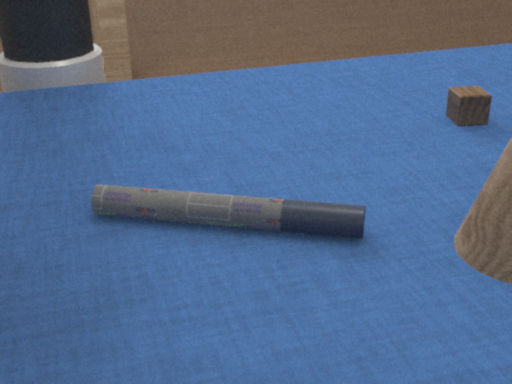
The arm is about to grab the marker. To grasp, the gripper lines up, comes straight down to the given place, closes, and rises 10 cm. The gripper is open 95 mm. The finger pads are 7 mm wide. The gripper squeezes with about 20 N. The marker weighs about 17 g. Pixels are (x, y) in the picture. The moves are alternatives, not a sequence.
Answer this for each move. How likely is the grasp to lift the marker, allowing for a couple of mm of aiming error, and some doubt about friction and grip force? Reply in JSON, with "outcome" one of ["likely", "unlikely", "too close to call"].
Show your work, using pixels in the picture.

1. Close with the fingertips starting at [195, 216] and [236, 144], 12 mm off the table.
Way in: clear.
The fingers overlap it by 4 mm from their tips.
They only catch its edge, so the first finger pushes it aside.
Answer: {"outcome": "unlikely"}

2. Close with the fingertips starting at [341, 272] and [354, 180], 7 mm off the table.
Way in: clear.
The fingers overlap it by 9 mm from their tips.
Width at the pads: 15 mm
Once gripped, the pads press on it head-on.
Weight: about 17 g
Center of mass: [226, 210], 62 mm horizontally from the middle of where it's gripped
The pads can hold that.
Answer: {"outcome": "likely"}

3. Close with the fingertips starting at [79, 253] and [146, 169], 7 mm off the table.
Way in: clear.
The fingers overlap it by 9 mm from their tips.
Width at the pads: 15 mm
Once gripped, the pads press on it head-on.
Weight: about 17 g
Center of mass: [226, 210], 58 mm horizontally from the middle of where it's gripped
The pads can hold that.
Answer: {"outcome": "likely"}

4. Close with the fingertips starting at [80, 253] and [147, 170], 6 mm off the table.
Way in: clear.
The fingers overlap it by 10 mm from their tips.
Width at the pads: 15 mm
Once gripped, the pads press on it head-on.
Weight: about 17 g
Center of mass: [226, 210], 58 mm horizontally from the middle of where it's gripped
The pads can hold that.
Answer: {"outcome": "likely"}

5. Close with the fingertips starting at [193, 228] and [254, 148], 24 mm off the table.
Way in: clear.
Between the pads: nothing. They close 8 mm short of it.
Answer: {"outcome": "unlikely"}

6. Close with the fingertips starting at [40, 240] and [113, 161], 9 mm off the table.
Way in: clear.
Between the pads: nothing. They close 6 mm to the side of it.
Answer: {"outcome": "unlikely"}
